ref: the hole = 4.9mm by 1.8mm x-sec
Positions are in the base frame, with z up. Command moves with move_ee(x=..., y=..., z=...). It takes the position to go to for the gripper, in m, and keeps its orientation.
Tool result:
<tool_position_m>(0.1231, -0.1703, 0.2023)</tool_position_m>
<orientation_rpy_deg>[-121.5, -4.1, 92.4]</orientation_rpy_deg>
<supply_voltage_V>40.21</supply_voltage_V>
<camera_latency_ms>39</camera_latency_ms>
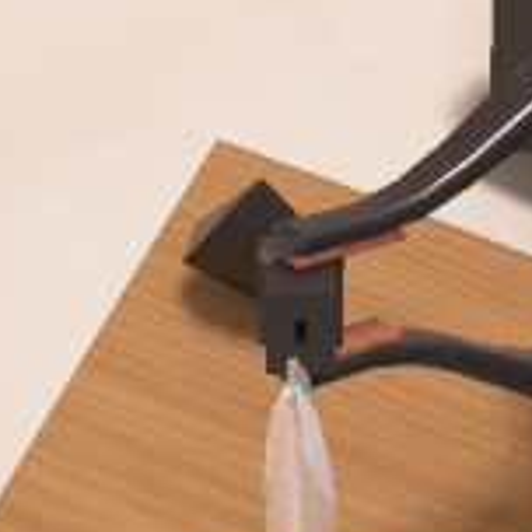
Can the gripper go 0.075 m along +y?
move_ee(x=0.1231, y=-0.0953, z=0.2023)
